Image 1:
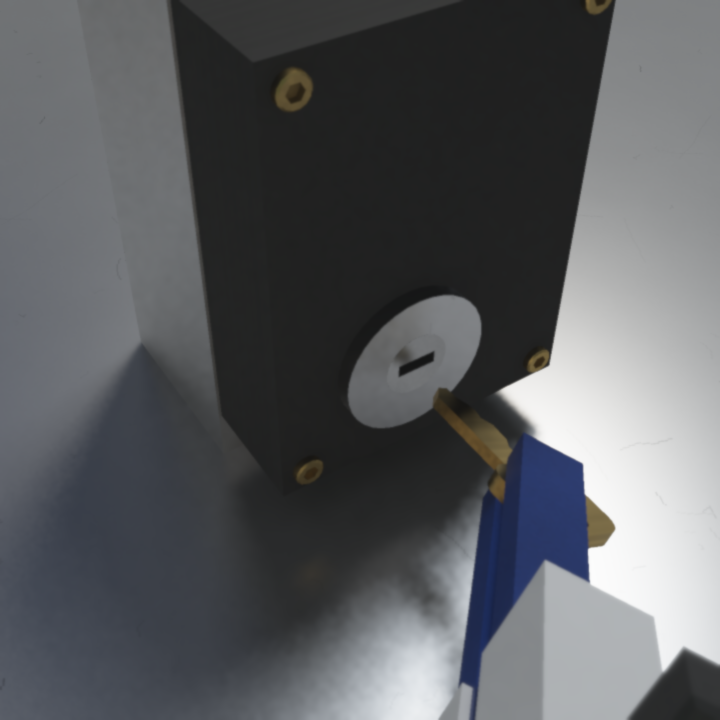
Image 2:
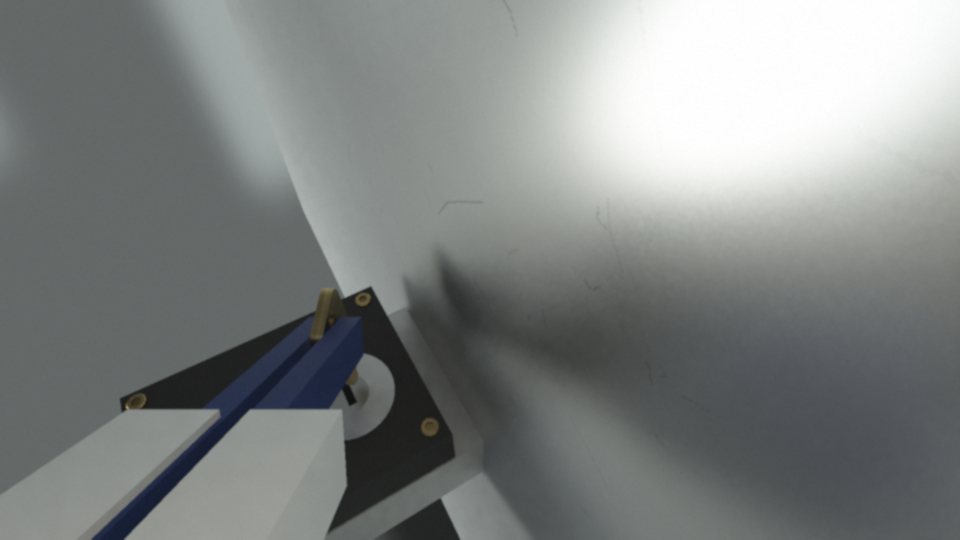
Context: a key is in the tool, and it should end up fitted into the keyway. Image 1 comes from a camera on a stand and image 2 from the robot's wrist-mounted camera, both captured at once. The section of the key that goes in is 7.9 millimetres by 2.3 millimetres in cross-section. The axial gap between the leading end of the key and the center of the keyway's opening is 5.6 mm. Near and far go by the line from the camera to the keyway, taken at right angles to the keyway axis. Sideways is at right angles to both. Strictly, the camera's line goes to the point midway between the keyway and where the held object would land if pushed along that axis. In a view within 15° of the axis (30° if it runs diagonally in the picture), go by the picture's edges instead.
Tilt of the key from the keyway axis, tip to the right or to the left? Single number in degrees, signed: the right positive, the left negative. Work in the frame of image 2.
0
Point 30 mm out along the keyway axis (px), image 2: [326, 354]
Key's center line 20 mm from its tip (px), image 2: [341, 350]
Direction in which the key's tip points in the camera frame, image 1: [-0.55, -0.58, 0.60]
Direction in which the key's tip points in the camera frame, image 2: [0.00, 0.60, 0.80]
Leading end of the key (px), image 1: [439, 392]
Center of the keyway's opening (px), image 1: [416, 363]
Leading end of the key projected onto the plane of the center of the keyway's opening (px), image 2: [358, 384]
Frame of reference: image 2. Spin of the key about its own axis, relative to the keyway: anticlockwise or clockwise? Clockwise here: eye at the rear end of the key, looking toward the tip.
Clockwise
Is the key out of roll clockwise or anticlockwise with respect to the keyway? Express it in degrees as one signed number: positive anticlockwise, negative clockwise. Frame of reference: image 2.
-30
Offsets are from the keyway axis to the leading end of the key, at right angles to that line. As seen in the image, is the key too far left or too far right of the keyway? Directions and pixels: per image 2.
Too far right
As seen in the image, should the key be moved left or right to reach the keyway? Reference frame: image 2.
Left
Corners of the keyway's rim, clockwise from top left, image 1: [398, 366], [434, 350], [433, 361], [398, 377]
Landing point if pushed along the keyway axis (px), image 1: [422, 375]
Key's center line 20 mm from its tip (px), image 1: [505, 458]
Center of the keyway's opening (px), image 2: [348, 394]
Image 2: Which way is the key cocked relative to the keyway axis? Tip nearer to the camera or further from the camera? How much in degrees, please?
0°
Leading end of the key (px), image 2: [354, 377]
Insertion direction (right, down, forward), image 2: [0.00, 0.60, 0.80]
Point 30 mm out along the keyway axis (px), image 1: [515, 462]
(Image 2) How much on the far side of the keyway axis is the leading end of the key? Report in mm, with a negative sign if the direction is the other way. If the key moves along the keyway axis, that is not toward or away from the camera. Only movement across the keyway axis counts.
+1.5
